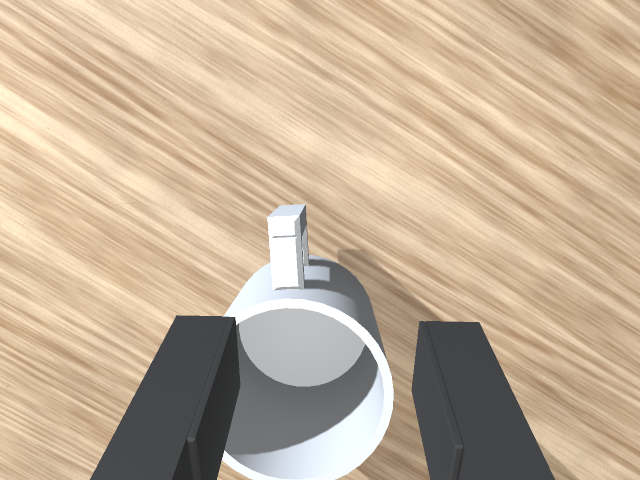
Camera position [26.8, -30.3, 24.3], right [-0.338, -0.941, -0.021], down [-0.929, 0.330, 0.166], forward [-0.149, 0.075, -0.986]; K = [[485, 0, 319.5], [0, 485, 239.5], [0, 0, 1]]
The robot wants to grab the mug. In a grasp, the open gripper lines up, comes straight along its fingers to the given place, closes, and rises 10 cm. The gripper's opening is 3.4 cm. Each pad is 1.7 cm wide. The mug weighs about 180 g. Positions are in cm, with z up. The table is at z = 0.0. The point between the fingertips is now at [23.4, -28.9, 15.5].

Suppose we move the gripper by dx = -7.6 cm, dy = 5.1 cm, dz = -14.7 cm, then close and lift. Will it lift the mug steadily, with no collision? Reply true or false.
false

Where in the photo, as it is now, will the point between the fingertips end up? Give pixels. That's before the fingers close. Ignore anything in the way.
[285, 402]

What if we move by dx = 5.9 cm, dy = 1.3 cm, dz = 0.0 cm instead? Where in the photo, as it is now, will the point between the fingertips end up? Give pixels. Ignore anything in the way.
[144, 80]

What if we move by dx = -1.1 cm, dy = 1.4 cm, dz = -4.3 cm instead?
[294, 345]

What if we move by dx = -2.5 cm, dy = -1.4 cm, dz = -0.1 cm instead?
[433, 442]

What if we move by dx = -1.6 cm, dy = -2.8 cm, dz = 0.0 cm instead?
[490, 384]

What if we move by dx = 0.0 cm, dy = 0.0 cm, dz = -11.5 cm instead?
[328, 246]

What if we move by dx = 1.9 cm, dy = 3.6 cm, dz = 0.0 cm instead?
[115, 322]

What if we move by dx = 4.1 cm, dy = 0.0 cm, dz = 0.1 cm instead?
[249, 152]

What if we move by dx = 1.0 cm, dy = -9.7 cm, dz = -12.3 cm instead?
[535, 146]
